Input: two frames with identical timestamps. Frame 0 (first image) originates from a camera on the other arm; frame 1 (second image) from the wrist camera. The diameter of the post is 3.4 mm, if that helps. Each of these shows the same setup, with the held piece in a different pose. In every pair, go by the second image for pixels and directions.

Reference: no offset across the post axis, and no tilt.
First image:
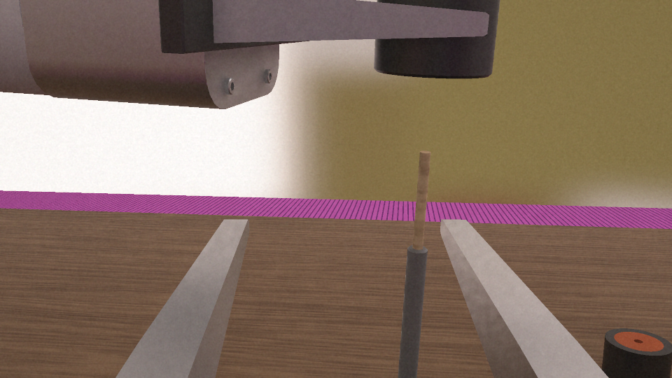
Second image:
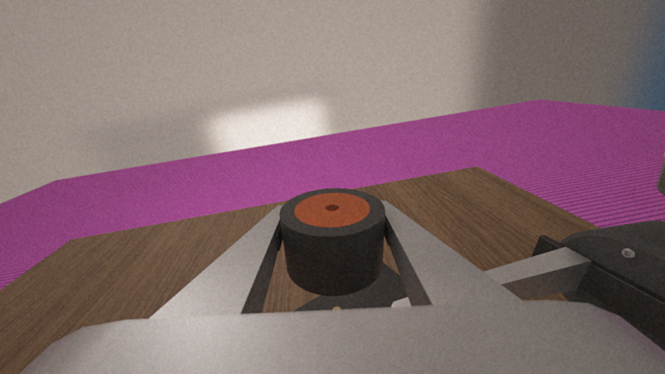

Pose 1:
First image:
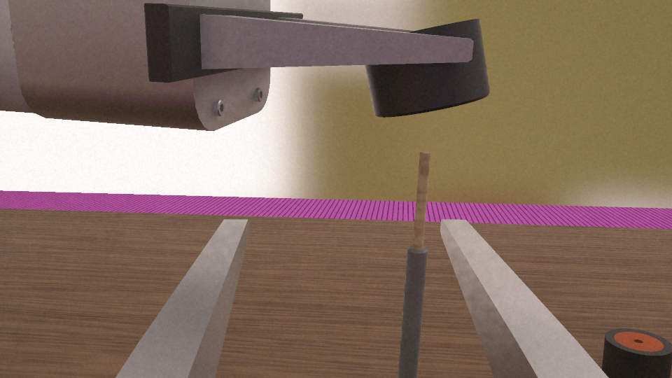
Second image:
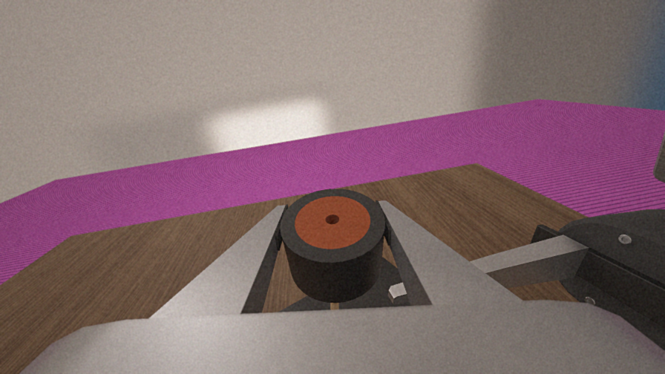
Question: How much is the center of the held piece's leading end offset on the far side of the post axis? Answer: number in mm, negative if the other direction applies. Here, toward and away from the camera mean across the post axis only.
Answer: 0.7
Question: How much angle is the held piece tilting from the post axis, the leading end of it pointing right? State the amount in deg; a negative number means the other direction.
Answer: 1
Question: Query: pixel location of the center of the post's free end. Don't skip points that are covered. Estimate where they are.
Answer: [334, 291]
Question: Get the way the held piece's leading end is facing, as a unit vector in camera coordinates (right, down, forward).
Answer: [0.06, 0.81, 0.58]

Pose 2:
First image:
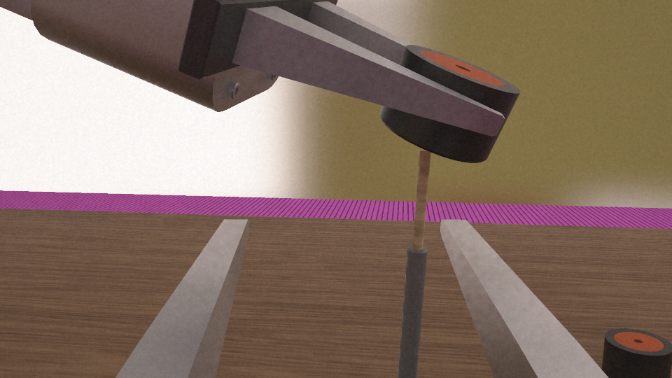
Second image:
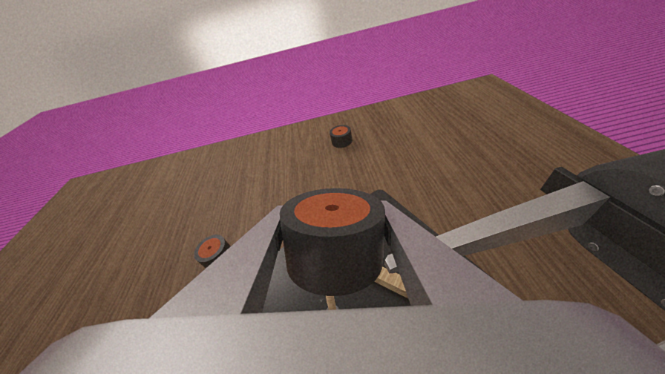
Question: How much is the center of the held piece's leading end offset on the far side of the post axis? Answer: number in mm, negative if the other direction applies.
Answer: 1.4
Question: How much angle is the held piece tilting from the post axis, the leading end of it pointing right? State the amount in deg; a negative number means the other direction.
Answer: -6
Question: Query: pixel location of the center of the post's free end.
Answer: [325, 275]
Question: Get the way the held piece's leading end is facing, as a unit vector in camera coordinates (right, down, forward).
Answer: [0.04, 0.93, 0.37]

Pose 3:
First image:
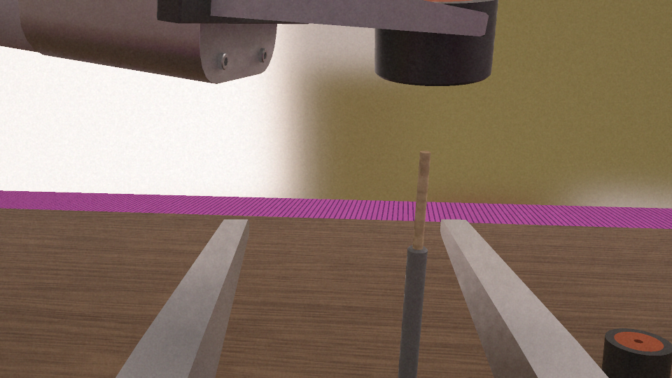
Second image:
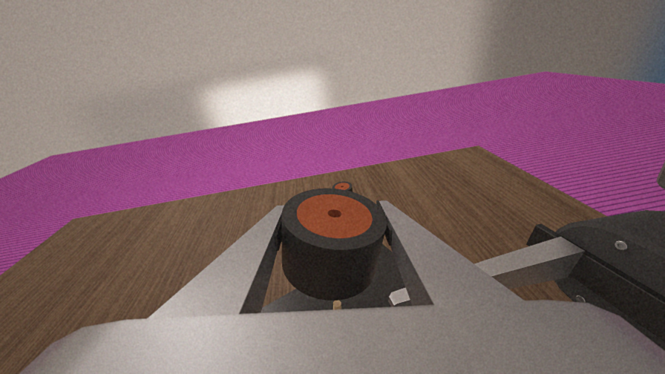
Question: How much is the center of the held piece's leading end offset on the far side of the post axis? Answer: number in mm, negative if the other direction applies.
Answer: -0.1
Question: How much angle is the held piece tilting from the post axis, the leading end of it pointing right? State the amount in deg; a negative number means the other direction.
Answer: -8
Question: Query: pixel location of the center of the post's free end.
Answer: [337, 303]
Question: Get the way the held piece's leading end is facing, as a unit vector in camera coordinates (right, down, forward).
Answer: [-0.09, 0.88, 0.47]

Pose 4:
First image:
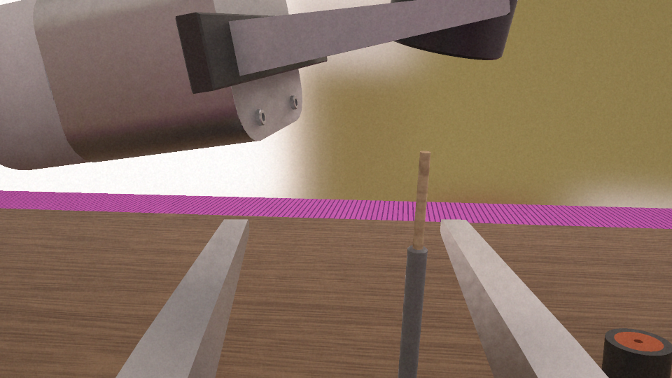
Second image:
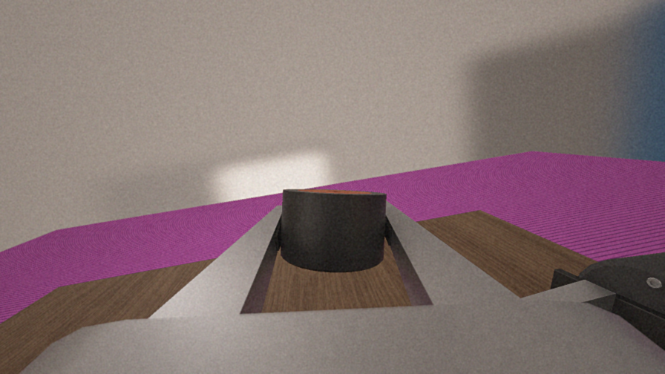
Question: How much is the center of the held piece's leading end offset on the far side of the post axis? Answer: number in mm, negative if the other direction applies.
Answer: 2.4
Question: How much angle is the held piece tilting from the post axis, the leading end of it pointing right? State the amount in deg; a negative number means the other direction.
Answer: -5
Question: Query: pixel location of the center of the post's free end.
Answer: [336, 341]
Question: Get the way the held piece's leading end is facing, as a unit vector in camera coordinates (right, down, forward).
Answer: [-0.04, 1.00, 0.02]

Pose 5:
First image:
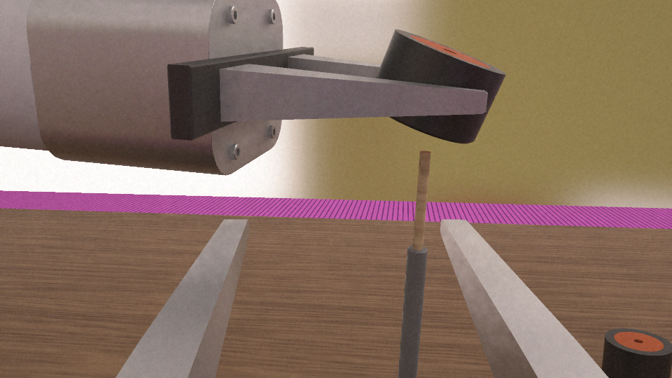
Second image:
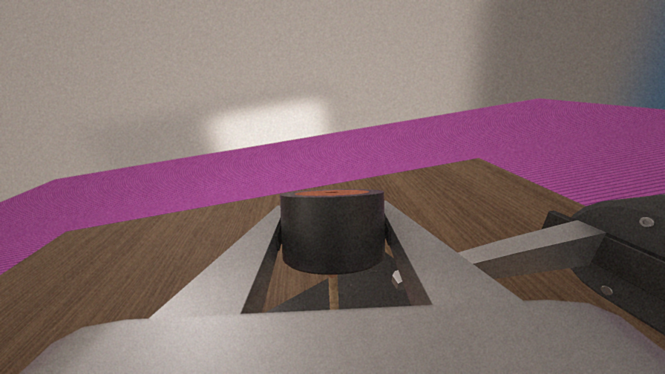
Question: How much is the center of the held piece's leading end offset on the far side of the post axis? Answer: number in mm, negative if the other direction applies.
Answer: -2.2
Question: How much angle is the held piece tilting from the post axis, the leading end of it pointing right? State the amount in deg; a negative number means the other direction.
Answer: -1
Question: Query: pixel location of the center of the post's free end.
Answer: [332, 274]
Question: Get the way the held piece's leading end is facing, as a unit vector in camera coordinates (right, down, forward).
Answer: [0.03, 1.00, 0.05]
